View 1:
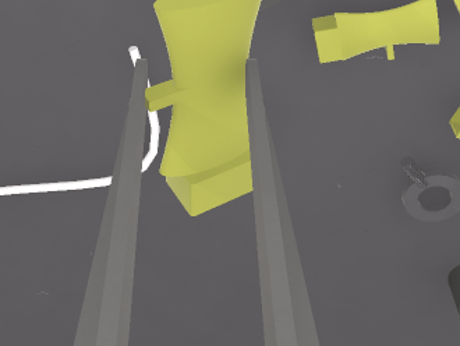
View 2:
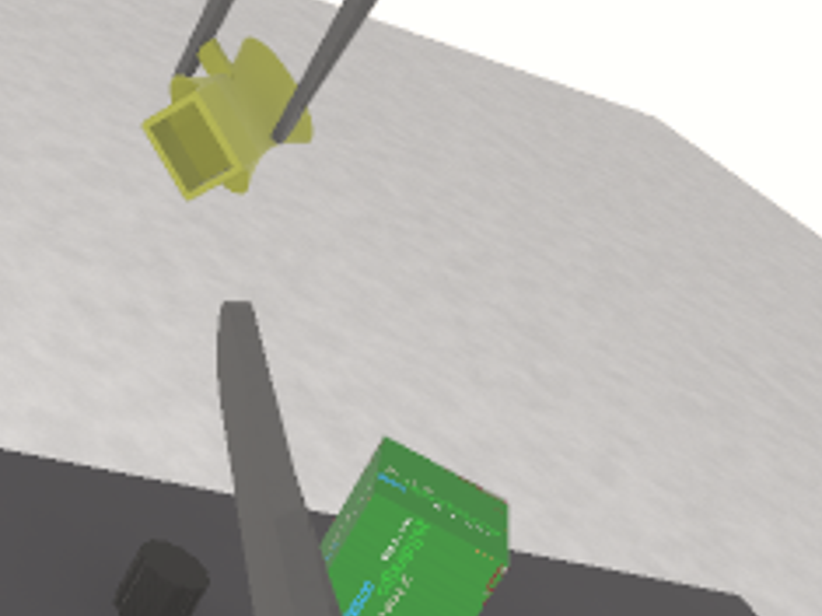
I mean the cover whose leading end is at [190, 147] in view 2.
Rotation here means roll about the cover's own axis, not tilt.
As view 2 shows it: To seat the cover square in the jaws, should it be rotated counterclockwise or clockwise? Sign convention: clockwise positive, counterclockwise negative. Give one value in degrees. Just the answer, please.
-29
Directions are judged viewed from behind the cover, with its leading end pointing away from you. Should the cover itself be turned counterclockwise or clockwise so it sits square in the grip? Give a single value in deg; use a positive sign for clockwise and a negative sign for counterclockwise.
29
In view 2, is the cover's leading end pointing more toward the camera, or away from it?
Toward
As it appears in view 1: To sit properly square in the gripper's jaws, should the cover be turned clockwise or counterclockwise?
Clockwise
